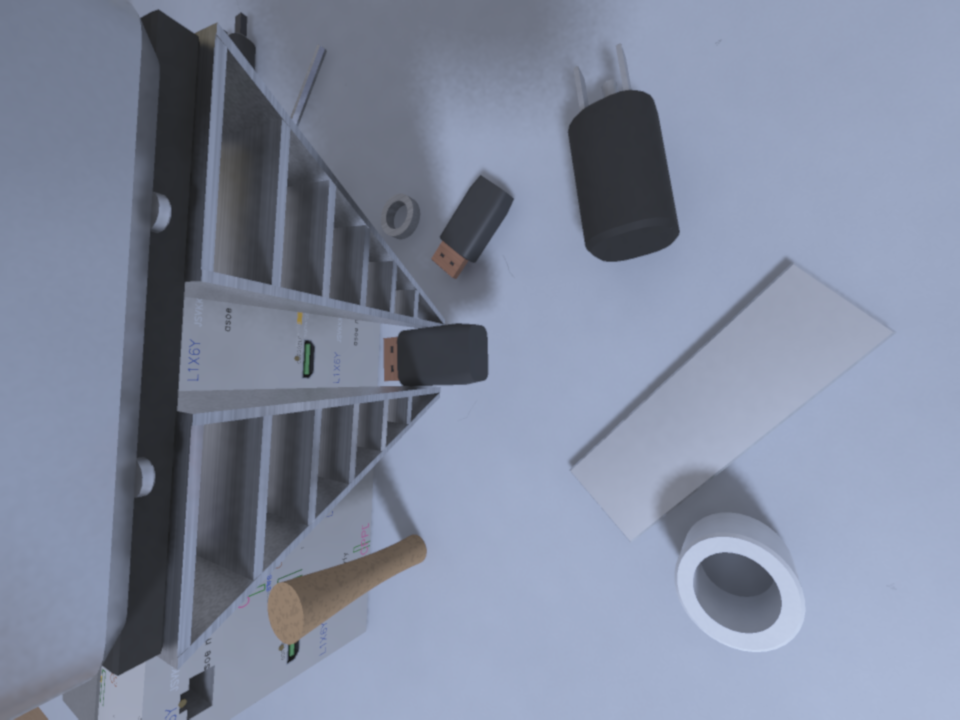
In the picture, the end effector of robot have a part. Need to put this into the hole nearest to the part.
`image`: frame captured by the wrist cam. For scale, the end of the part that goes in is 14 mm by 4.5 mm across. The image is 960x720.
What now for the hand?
Swing the part's back end 3.4° toward the bottom of the picture and 4.8° further from the camera, pivoting on its tip. Then slide it straight in.

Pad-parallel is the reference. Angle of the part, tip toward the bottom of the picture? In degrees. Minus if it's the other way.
+6.3
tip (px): (388, 359)
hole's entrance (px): (308, 359)
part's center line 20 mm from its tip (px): (433, 356)
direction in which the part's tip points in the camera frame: [-0.81, 0.05, 0.59]
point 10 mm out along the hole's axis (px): (326, 359)
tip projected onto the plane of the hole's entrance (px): (308, 359)
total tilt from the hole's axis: 5.9°
